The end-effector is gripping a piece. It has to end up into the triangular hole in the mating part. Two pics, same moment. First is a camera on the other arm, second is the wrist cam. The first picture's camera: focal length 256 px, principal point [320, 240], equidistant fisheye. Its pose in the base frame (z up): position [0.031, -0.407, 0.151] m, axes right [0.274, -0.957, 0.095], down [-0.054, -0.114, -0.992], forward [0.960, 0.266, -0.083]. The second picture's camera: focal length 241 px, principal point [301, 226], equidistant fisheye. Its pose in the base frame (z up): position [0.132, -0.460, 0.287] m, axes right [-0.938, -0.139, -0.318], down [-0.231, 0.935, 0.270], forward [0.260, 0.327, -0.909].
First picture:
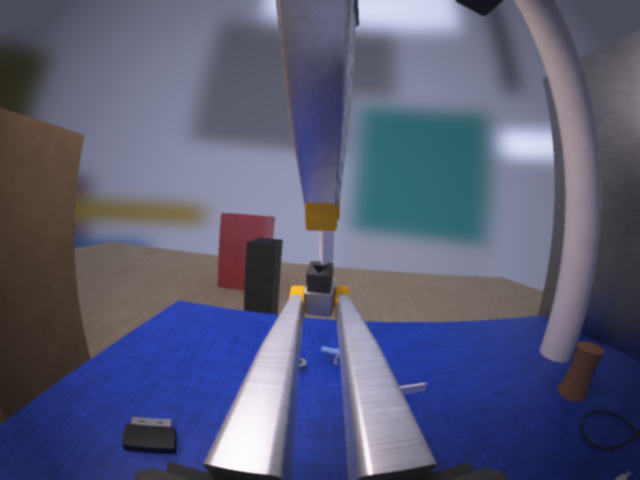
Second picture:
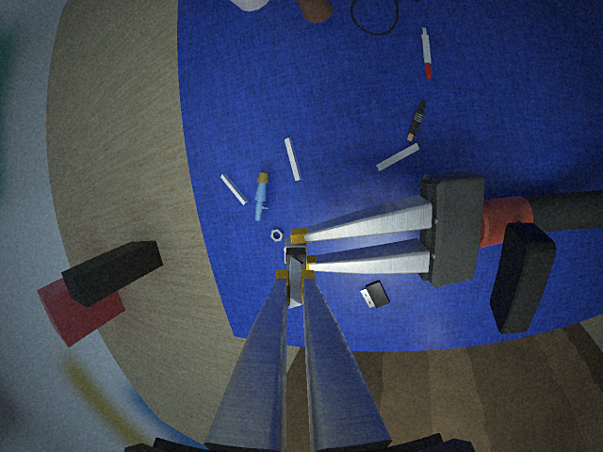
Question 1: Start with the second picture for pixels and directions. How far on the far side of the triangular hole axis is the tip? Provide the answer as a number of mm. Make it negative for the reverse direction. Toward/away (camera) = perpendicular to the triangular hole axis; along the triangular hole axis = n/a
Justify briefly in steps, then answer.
The second picture: tip at [293, 261], triangular hole at [295, 262]
The first picture: tip at [325, 261], triangular hole at [320, 267]
Let g be the gap along the axis, d the offset away from the second picture's camera, and s the offset to the right in the second picture
s ≈ -1.8 mm
In the second picture it looks -1.0 mm out along the axis: 0.48 g + 0.88 d + 0.01 s = -1.0
In the first picture it looks 3.5 mm out along the axis: 0.86 g + 0.08 d - 0.5 s = 3.5
Solving: g = 3.3 mm, d = -2.9 mm
Answer: -2.9
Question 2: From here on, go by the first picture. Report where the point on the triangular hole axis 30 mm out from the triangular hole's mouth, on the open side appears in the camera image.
[319, 221]
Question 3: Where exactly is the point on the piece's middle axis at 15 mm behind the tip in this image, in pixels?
[325, 239]
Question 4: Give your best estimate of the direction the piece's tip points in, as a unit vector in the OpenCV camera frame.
[0.01, 0.91, 0.41]
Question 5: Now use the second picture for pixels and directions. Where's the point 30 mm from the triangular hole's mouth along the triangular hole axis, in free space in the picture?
[296, 282]
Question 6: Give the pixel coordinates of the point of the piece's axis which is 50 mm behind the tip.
[293, 299]
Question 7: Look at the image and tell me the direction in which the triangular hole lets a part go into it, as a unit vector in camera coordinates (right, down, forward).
[-0.03, -0.34, 0.94]
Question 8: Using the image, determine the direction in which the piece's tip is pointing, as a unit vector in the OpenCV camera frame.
[-0.03, -0.34, 0.94]
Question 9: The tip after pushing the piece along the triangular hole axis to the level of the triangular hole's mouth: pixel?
[293, 259]
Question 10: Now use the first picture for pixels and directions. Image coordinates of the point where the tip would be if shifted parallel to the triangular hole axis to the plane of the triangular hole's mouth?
[325, 266]
